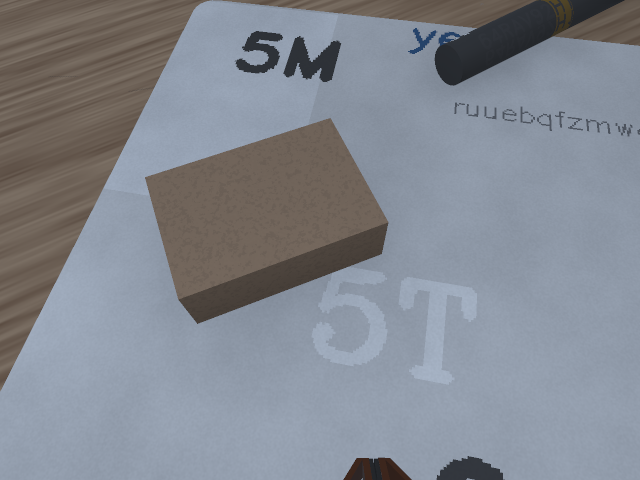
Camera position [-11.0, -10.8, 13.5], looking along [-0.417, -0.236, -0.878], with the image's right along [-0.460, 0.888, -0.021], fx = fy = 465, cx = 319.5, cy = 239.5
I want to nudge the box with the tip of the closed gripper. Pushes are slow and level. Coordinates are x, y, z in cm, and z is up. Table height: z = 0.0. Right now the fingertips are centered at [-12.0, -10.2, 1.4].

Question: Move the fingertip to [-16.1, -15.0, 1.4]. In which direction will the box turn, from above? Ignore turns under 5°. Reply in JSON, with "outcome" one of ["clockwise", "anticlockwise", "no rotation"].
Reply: {"outcome": "no rotation"}
